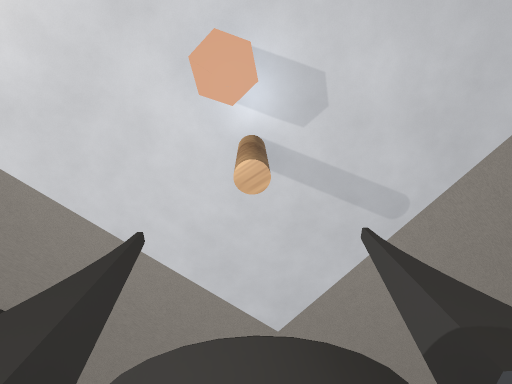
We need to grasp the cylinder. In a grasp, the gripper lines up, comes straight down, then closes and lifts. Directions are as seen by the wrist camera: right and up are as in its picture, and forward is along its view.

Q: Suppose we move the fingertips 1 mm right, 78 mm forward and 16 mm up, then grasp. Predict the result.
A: The fingers miss it, and close on air.

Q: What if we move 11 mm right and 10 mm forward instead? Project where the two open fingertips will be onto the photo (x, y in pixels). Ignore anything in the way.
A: (175, 233) and (376, 229)

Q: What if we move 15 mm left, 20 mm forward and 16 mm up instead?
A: (131, 199) and (319, 195)

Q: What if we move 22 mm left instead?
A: (95, 236) and (313, 232)
